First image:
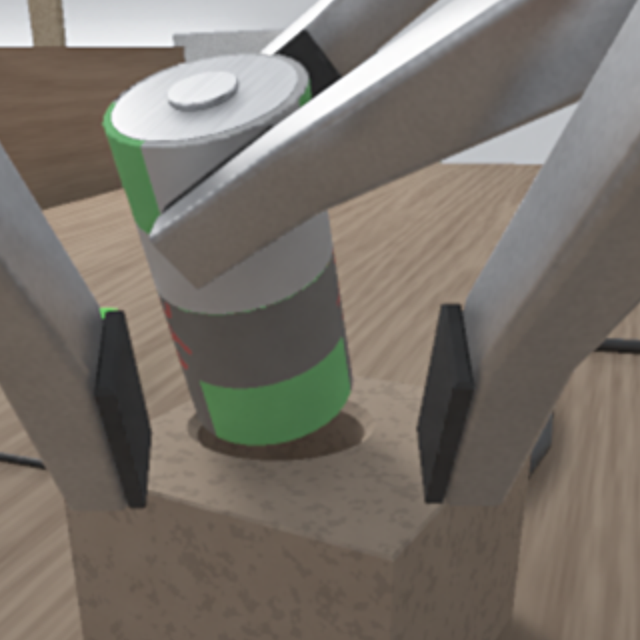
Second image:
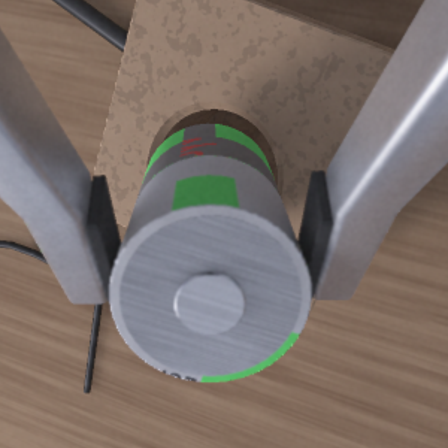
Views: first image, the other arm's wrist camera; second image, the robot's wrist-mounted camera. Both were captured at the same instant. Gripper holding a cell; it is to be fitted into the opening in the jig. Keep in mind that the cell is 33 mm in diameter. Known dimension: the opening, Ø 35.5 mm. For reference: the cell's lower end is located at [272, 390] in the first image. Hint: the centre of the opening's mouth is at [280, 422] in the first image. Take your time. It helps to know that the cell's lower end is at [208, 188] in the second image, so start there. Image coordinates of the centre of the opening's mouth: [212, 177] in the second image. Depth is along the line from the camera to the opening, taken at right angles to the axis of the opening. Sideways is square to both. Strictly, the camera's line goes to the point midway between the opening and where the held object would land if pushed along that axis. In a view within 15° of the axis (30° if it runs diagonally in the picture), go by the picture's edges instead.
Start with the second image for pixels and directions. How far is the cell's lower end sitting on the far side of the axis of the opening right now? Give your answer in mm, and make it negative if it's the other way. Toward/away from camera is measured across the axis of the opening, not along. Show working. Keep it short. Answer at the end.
The second image: tip at [208, 188], opening at [212, 177]
The first image: tip at [272, 390], opening at [280, 422]
Let g be the gap along the axis, d the offset away from the second image's camera, and s the offset downward in the second image
s ≈ 1.9 mm
In the second image it looks 2.0 mm out along the axis: 0.4 g + 0.92 d - 0.01 s = 2.0
In the first image it looks 6.6 mm out along the axis: 0.93 g + 0.35 d - 0.12 s = 6.6
Solving: g = 7.8 mm, d = -1.2 mm
Answer: -1.2
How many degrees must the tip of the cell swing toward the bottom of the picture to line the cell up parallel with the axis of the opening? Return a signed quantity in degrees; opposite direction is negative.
15
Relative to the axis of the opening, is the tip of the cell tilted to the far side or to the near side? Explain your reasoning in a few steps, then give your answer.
Tip at [208, 188]
50 mm back along its center line: [209, 272]
If it were straight, that would be at [110, 243]
The difference has a component of 62.2 px to the near side
At about 4.68 px/mm, that's 62.2 / 4.68 = 13.3 mm
Its rear end leans asin(13.3 / 50) = 15° that way, so its tip points to the far side
Answer: Far side
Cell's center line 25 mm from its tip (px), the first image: [249, 287]
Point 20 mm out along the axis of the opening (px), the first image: [278, 329]
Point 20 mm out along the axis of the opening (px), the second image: [182, 193]
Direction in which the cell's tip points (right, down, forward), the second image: [0.02, -0.45, 0.89]
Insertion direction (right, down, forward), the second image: [0.38, -0.35, 0.86]
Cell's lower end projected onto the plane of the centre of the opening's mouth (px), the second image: [218, 182]
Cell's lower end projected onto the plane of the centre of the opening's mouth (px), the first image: [273, 425]
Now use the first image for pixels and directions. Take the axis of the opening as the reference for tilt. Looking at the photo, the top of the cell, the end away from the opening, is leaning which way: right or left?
left
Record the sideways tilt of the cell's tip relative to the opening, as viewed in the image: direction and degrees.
Right, 9°
